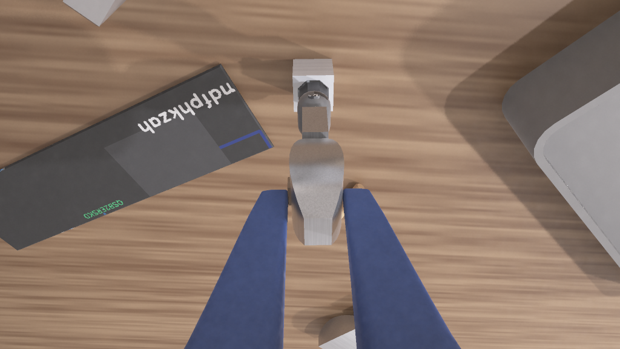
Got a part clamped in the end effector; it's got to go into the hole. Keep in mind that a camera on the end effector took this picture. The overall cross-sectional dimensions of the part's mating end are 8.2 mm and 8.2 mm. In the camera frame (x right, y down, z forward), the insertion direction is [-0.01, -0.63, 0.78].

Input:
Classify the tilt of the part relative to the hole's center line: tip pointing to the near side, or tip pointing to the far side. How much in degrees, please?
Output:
0°

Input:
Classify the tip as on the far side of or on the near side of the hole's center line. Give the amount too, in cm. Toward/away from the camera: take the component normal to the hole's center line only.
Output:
0.00 cm
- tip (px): (313, 94)
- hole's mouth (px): (313, 94)
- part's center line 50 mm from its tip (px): (317, 215)
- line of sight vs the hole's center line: 28°
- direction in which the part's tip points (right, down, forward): [-0.01, -0.63, 0.78]

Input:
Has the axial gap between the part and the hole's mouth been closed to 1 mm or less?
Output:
yes
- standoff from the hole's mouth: 0.02 cm
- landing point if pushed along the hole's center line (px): (313, 94)
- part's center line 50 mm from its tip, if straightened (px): (317, 214)
